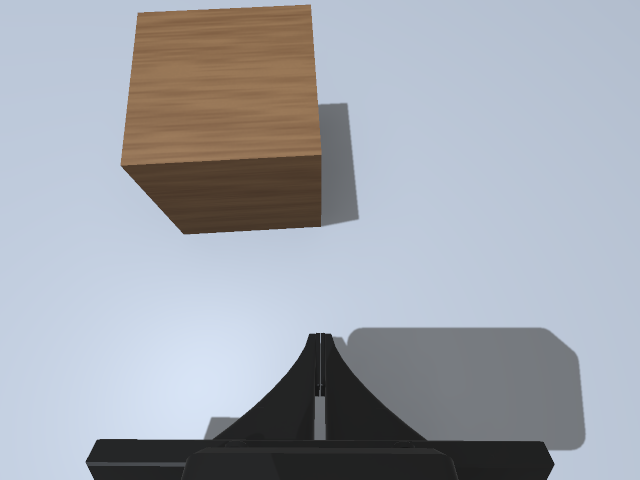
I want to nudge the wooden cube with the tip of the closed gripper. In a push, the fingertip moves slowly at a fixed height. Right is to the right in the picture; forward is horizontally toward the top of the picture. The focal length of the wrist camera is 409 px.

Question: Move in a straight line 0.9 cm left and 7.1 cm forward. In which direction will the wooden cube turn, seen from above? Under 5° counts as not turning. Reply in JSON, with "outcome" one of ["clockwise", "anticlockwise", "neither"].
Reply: {"outcome": "anticlockwise"}

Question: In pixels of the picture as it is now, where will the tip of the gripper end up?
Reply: (297, 147)

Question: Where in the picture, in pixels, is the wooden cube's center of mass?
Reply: (240, 132)

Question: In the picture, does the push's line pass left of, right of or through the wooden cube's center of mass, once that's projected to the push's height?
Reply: Right of it
